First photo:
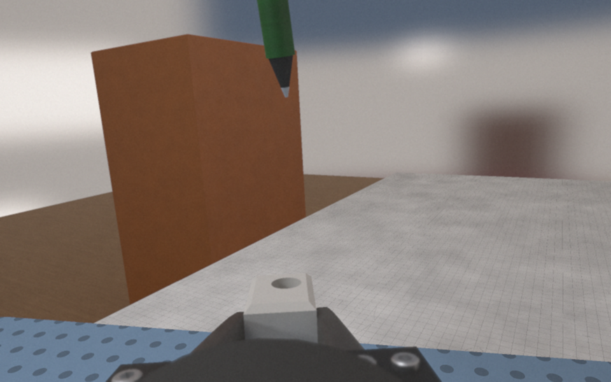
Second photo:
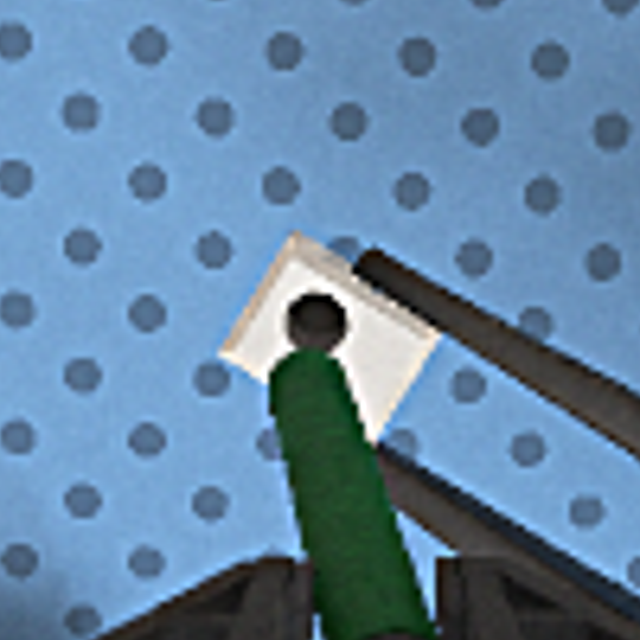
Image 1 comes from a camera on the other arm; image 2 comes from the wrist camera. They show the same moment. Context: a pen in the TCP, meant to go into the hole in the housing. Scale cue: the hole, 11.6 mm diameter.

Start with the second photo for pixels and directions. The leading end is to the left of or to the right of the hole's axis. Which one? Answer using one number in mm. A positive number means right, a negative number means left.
0

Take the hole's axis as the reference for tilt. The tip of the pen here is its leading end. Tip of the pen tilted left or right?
Left

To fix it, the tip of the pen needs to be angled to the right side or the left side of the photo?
It needs to be angled to the right side.

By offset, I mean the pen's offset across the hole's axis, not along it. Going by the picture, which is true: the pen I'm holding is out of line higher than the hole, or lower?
higher

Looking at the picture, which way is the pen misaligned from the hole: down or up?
Up

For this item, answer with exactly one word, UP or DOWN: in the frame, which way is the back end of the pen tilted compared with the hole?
DOWN

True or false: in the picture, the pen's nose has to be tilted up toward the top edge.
False
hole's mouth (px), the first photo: (286, 283)
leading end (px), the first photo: (286, 97)
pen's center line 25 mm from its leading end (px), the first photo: (275, 23)
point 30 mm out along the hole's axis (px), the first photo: (282, 206)
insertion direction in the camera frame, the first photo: [0.04, 0.99, 0.15]
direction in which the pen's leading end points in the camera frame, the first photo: [0.13, 0.92, 0.37]
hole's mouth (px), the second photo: (316, 323)
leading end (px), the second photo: (297, 350)
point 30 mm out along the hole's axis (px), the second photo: (310, 344)
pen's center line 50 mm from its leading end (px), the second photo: (338, 495)
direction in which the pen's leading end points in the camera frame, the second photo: [-0.14, -0.37, 0.92]
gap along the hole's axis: 70 mm
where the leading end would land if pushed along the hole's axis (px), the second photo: (314, 301)
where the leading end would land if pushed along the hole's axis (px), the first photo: (294, 280)

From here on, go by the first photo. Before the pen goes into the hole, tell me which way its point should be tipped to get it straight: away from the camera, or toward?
Toward

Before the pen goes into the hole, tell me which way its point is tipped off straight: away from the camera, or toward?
Away
